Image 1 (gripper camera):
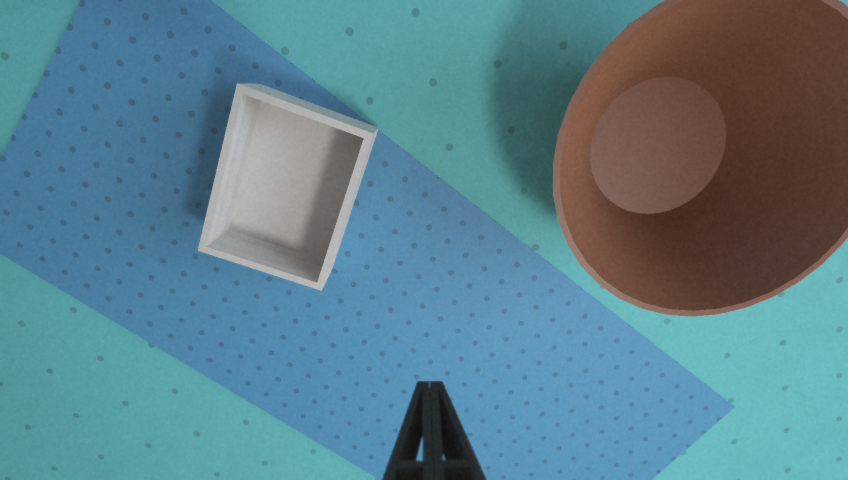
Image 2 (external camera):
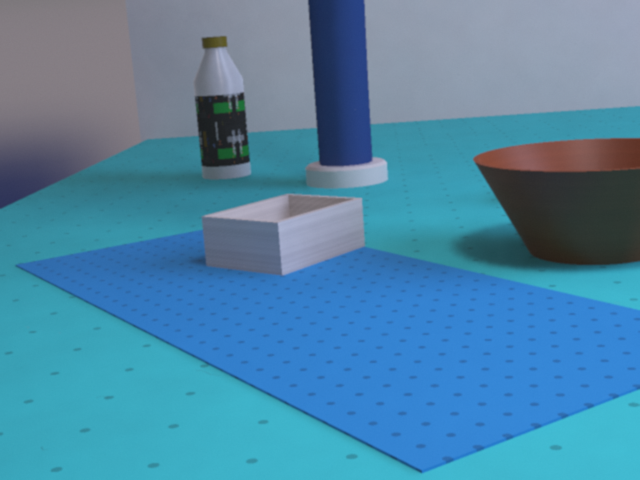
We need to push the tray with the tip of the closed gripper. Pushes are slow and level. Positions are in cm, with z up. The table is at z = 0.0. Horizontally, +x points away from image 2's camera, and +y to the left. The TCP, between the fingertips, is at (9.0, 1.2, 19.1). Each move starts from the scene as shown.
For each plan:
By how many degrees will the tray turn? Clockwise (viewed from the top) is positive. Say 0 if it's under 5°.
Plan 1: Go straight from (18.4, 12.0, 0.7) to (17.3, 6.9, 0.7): 29
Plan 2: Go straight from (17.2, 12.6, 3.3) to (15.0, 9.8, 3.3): 0
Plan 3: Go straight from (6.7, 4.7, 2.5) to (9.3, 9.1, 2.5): 21
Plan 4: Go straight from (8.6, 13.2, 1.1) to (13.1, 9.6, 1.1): 7
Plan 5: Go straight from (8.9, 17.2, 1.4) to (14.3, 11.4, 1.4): 20
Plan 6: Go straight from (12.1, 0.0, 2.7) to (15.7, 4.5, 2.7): -21
